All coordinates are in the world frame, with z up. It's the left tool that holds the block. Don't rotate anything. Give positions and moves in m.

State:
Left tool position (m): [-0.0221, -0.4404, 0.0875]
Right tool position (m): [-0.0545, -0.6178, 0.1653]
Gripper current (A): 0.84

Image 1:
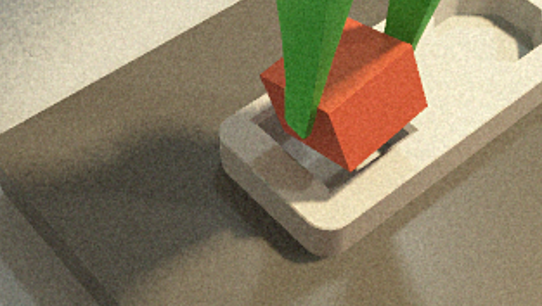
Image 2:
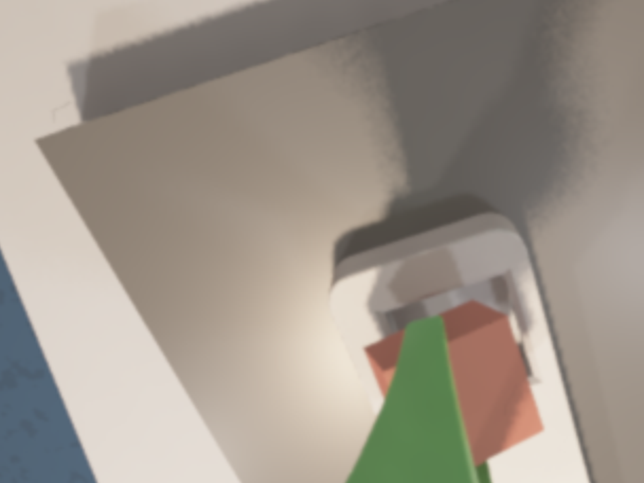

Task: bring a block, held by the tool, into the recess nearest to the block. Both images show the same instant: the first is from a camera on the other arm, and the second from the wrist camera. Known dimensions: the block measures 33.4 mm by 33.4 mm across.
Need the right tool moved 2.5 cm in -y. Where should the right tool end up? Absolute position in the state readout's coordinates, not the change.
[-0.0545, -0.6428, 0.1653]

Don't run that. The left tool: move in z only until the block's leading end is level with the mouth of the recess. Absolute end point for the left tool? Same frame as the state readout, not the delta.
[-0.0221, -0.4404, 0.0779]
